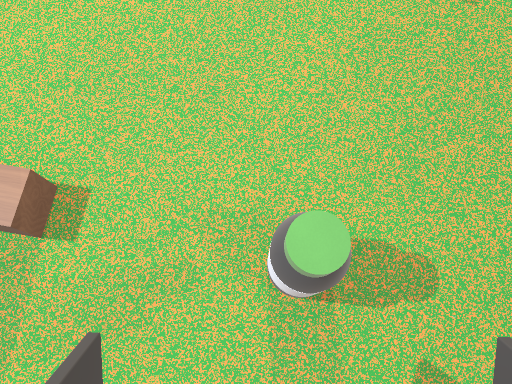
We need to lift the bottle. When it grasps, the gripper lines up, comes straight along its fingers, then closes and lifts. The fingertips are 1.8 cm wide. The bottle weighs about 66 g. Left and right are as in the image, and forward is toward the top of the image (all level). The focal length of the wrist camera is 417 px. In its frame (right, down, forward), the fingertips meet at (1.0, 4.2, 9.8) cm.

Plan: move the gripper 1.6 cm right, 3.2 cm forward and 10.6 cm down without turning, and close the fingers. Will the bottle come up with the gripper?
Yes
